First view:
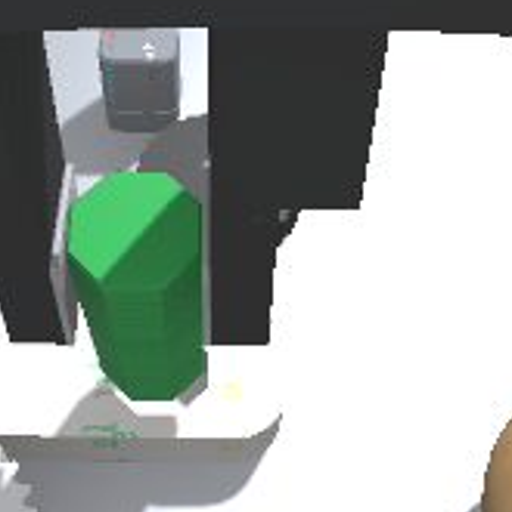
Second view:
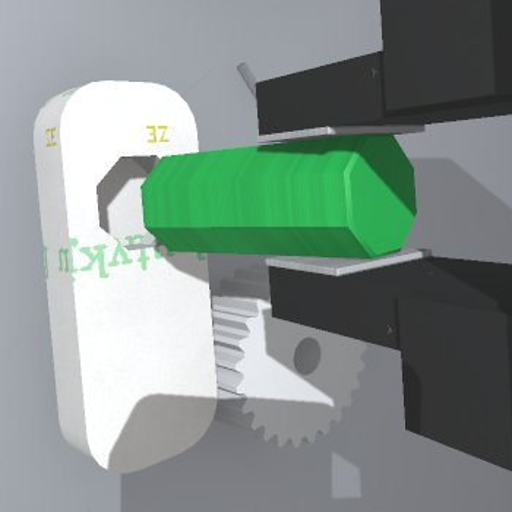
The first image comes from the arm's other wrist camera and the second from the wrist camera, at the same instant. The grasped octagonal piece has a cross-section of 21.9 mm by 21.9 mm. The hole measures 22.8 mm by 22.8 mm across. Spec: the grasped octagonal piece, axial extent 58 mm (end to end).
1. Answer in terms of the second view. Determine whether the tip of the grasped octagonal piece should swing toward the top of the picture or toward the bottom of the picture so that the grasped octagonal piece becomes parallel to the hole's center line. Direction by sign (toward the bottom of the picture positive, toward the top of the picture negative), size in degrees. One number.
-1
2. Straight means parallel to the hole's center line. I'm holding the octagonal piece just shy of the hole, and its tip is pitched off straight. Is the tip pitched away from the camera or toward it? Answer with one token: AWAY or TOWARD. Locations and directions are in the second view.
TOWARD
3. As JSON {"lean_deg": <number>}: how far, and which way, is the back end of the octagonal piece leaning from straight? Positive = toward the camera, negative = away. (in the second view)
{"lean_deg": -7}
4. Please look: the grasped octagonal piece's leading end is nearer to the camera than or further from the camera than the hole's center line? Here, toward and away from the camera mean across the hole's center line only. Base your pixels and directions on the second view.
further
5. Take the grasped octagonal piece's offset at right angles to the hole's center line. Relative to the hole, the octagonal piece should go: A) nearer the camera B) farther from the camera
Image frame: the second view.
A
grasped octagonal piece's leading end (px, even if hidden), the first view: (153, 354)
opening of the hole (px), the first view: (158, 369)
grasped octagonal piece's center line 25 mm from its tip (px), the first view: (146, 308)
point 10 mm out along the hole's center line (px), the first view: (156, 349)
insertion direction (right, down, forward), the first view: [-0.01, 0.52, 0.85]
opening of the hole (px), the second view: (142, 202)
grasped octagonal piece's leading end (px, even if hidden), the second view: (180, 202)
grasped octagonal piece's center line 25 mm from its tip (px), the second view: (255, 199)
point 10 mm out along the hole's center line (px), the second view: (163, 201)
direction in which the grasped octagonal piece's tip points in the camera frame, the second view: [-0.79, 0.03, 0.61]
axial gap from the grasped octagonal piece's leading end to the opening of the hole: 12.9 mm
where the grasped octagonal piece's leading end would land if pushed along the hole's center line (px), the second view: (152, 203)
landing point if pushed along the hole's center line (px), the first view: (156, 379)
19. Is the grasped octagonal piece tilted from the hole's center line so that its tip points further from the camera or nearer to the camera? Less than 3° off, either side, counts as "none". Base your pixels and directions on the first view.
further
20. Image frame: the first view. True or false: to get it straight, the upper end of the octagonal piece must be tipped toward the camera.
False
